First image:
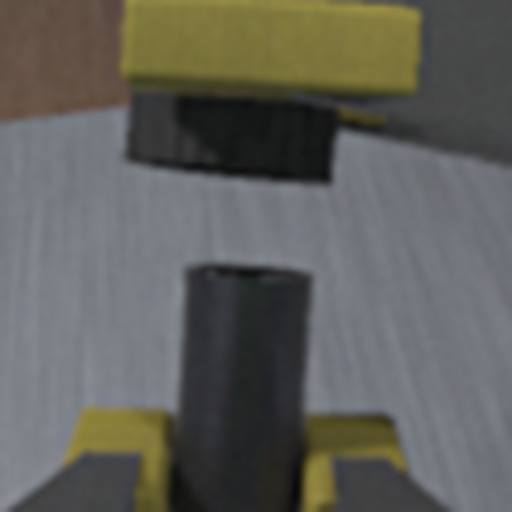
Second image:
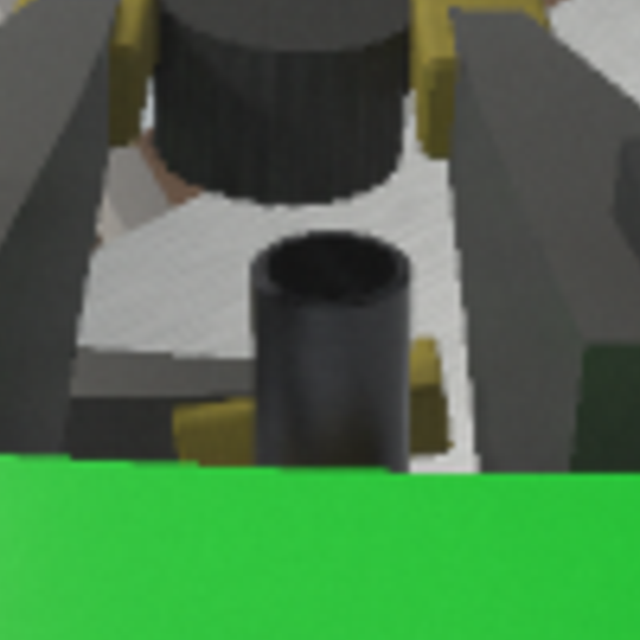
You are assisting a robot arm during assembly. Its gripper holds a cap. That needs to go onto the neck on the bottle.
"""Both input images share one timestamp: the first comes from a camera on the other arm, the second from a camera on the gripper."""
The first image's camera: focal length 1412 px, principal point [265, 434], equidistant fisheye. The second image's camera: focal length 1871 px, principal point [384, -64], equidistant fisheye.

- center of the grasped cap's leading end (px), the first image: [227, 172]
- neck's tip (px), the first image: [250, 270]
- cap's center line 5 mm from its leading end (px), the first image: [234, 115]
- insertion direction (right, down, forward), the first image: [-0.07, 0.98, 0.20]
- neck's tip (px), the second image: [331, 266]
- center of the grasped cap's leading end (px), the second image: [276, 145]
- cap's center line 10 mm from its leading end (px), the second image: [286, 18]
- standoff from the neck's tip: 8.6 mm
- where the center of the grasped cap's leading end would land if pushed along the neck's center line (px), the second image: [278, 250]
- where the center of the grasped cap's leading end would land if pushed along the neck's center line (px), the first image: [221, 272]

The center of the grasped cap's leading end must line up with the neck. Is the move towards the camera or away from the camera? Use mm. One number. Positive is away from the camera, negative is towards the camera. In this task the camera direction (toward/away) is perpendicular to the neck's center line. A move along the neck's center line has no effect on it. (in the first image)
3.8

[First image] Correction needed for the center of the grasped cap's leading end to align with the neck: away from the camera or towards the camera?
away

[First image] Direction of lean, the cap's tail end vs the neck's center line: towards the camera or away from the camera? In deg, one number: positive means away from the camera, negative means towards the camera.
4

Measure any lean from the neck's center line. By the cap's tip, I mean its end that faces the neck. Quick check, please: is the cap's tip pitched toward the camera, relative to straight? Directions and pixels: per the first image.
Yes

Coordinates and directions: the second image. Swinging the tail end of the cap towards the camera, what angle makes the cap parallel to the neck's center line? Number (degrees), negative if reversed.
-3

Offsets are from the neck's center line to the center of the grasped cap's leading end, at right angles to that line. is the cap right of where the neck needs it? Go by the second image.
no

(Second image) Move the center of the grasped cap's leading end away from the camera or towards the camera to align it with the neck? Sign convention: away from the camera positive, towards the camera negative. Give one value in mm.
-2.5

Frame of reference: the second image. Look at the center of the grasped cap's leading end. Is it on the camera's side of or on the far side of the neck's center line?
far side
